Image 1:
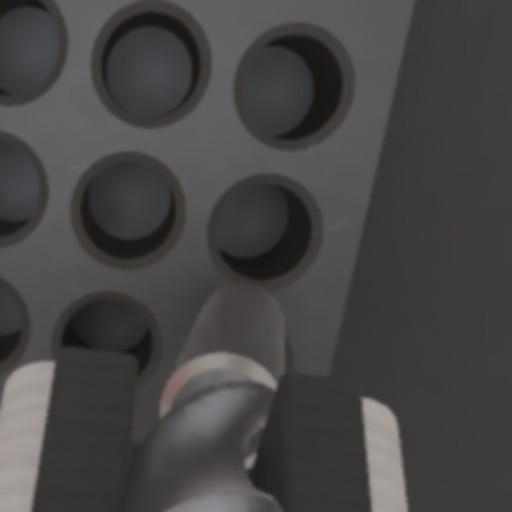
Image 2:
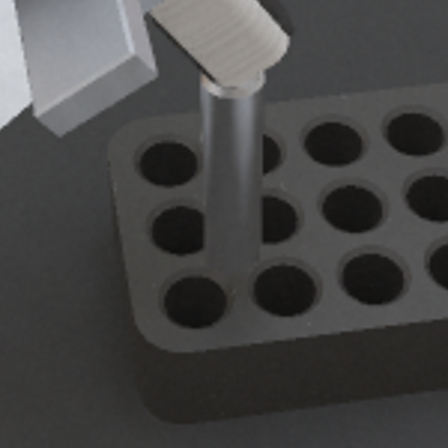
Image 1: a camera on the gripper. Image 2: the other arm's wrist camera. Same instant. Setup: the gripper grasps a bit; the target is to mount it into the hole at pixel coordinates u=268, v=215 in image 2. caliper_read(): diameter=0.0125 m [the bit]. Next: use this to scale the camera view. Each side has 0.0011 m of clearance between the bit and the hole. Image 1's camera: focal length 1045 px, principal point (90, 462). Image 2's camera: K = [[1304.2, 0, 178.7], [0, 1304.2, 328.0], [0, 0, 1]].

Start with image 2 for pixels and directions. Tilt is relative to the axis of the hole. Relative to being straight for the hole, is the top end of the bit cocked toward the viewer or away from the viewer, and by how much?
Away from the viewer, 7°
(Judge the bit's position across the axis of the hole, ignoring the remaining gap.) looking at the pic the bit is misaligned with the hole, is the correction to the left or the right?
to the right
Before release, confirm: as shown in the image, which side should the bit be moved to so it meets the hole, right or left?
Right
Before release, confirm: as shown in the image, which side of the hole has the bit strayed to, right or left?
Left
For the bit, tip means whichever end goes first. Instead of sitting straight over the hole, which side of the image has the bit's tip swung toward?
Right
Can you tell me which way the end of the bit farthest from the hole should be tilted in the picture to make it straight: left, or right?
Right
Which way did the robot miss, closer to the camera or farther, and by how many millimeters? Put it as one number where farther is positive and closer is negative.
-21.3 mm
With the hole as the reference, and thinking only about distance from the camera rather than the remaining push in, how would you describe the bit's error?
Closer to the camera than the target
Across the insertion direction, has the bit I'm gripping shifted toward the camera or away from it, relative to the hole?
It has shifted toward the camera.
